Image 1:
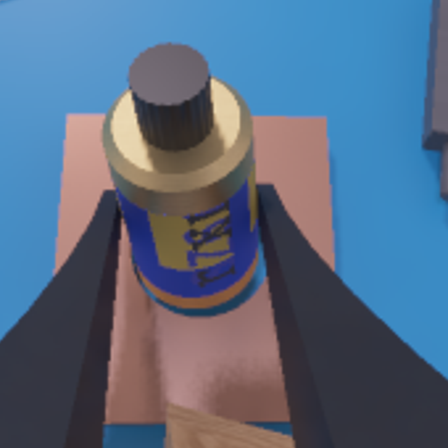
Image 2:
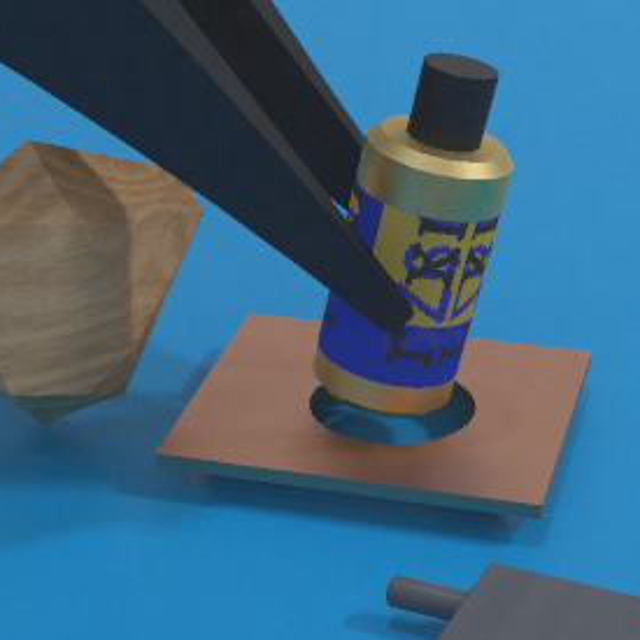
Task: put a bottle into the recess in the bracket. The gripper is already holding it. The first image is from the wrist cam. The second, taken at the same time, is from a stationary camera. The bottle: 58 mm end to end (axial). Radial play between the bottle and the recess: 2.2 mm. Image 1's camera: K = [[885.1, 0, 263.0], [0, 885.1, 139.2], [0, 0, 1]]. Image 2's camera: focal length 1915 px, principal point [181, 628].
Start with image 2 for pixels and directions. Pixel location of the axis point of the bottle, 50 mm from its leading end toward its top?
[449, 115]
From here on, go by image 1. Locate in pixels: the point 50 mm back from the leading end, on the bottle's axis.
[173, 106]
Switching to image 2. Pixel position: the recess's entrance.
[392, 404]
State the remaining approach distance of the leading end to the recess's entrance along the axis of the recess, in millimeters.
2.2 mm
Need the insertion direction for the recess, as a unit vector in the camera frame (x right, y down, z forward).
[0.03, 0.83, 0.56]
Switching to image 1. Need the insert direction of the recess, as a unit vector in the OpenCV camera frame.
[-0.06, 0.43, 0.90]
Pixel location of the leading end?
[198, 257]
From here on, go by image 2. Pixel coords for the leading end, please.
[378, 389]
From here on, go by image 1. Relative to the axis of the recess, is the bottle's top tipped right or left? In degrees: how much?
Left, 4.1°
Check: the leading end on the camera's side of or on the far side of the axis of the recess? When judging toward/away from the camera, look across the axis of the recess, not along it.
Camera's side
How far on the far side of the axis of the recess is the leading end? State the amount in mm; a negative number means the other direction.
-2.6
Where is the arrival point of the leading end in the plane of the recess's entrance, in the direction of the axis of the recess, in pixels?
[198, 260]
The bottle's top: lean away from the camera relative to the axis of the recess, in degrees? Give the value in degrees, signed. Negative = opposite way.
10.7
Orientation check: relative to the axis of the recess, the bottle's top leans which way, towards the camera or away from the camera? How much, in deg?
Away, 10.7°
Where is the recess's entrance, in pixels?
[201, 248]
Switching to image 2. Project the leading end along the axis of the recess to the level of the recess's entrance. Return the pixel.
[378, 400]
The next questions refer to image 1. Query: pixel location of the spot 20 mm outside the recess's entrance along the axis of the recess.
[201, 214]
